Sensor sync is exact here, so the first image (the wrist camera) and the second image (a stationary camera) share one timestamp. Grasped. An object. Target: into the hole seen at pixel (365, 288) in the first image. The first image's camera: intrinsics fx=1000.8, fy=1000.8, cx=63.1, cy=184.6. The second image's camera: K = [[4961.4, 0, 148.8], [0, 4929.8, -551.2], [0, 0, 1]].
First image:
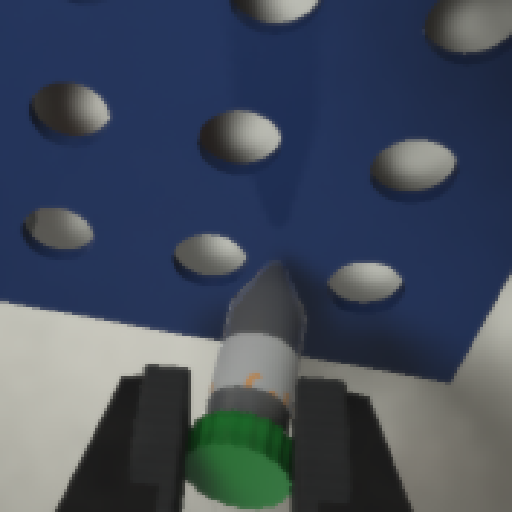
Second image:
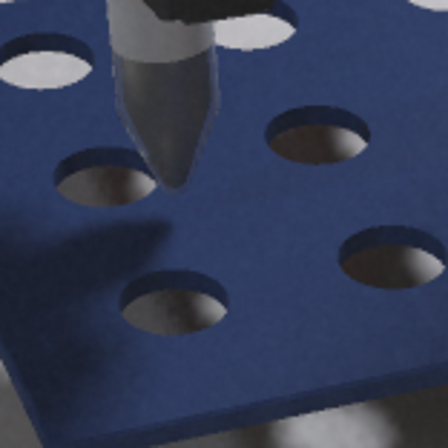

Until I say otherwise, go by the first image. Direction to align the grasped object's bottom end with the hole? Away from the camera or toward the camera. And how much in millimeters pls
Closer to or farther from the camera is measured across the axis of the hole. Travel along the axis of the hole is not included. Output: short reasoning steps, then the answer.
The first image: leading end at (276, 266), hole at (365, 288)
The second image: leading end at (175, 188), hole at (173, 301)
Let g be the gap along the axis, d the offset away from the first image's camera, and s the offset to the right in the first image
s ≈ -13.5 mm
In the first image it looks -3.9 mm out along the axis: 0.73 g + 0.68 d + 0.04 s = -3.9
In the second image it looks 12.4 mm out along the axis: 0.81 g - 0.31 d - 0.5 s = 12.4
Solving: g = 3.6 mm, d = -8.8 mm
So: away, 8.8 mm

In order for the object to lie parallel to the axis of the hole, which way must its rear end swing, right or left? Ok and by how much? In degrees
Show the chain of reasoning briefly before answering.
Leading end at (276, 266)
30 mm back along its center line: (246, 424)
If it were straight, that would be at (272, 428)
The difference has a component of 26.6 px left
At about 7.63 px/mm, that's 26.6 / 7.63 = 3.5 mm
Its rear end leans asin(3.5 / 30) = 7° that way, so its leading end points right
So: right, 7°

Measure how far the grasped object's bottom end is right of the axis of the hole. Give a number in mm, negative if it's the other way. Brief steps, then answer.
Leading end at (276, 266), hole at (365, 288)
Gap along the axis ≈ 3.6 mm
Pushed straight in, it lands at (276, 250)
Its miss has a component of 87.5 px left
Scale that way ≈ 6.51 px/mm
Offset = 87.5 / 6.51 = 13.4 mm
So: -13.4
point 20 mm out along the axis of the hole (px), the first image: (371, 390)
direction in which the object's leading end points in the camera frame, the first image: [0.29, -0.65, 0.71]
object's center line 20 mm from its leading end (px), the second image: (161, 27)
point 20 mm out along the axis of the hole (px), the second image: (169, 148)
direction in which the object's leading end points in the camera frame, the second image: [0.08, 0.94, 0.35]
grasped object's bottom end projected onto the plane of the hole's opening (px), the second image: (176, 215)

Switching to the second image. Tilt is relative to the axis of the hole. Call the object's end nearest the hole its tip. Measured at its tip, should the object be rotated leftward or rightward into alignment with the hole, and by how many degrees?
Leftward, 3°

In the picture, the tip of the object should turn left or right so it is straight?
left

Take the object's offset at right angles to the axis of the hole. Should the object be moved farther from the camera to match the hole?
No

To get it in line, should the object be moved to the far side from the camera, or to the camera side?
To the camera side, 16.1 mm.

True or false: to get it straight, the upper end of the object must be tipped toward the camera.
True

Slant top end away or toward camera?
toward
